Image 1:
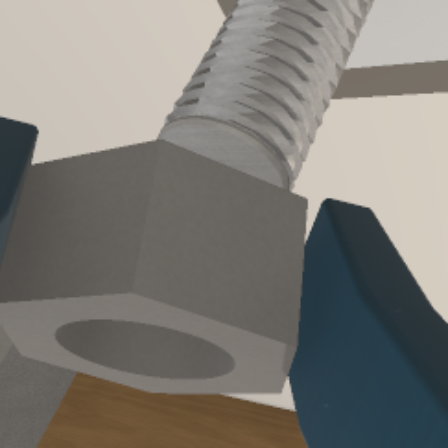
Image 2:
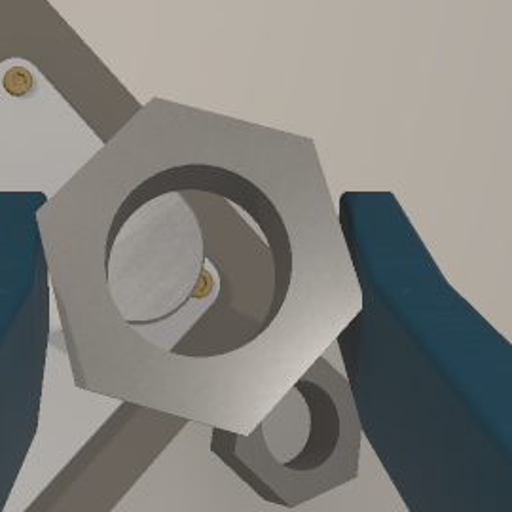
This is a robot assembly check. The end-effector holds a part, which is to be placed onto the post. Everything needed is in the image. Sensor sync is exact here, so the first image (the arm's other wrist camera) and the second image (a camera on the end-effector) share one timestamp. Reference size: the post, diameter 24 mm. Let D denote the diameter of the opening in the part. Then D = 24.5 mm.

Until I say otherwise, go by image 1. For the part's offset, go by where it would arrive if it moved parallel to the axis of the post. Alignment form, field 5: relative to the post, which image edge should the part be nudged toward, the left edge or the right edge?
Right edge

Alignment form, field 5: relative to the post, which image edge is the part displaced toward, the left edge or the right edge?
Left edge

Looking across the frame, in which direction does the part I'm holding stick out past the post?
To the left.

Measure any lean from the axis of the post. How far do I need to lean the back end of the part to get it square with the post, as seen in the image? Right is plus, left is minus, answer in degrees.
-16.6°

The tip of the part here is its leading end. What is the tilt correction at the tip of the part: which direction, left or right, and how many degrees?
Right, 16.6°

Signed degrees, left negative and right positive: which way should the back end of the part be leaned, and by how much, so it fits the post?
-16.6°

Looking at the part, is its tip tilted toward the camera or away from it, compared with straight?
toward

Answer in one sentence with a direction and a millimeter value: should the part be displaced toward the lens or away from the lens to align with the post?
It should be displaced 4.7 mm away from the lens.

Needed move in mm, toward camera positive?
-4.7 mm

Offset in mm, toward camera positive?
4.7 mm
